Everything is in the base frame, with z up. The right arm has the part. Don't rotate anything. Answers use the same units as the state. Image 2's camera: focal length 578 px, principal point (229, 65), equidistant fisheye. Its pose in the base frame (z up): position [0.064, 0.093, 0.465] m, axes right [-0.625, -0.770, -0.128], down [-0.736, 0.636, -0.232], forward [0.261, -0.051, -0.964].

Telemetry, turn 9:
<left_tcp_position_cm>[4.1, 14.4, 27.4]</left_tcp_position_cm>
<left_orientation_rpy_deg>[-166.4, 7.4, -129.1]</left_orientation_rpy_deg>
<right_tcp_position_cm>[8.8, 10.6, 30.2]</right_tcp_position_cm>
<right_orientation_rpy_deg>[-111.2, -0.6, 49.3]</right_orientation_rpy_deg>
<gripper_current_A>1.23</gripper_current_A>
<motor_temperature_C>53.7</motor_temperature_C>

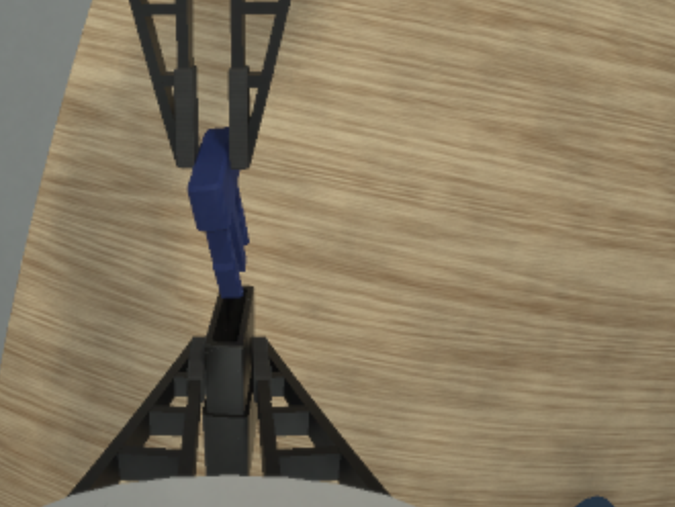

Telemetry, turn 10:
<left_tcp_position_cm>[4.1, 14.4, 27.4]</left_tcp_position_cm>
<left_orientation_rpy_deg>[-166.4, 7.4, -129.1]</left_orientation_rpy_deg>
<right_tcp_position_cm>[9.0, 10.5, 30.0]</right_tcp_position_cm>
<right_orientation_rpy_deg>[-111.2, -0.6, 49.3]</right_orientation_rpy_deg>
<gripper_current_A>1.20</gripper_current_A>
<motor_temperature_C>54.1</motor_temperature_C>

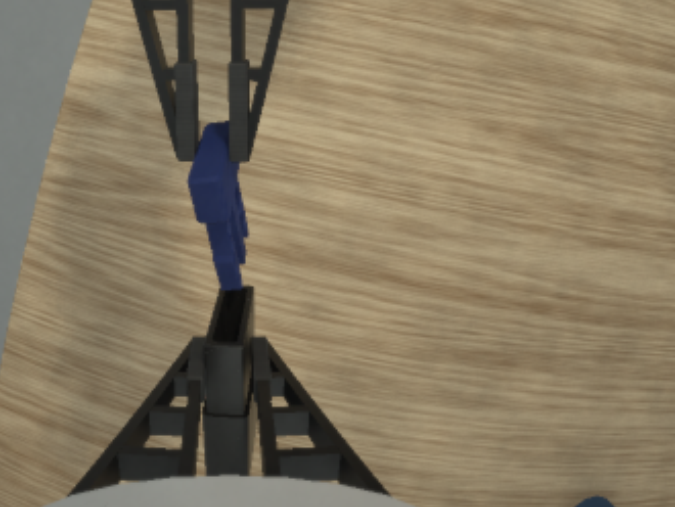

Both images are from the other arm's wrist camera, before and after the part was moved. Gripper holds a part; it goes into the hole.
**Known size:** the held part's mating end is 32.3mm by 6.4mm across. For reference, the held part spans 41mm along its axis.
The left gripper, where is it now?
[4.1, 14.4, 27.4]

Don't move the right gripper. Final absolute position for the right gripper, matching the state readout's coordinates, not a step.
[9.0, 10.5, 30.0]

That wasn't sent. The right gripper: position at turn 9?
[8.8, 10.6, 30.2]

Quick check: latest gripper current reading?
1.20 A
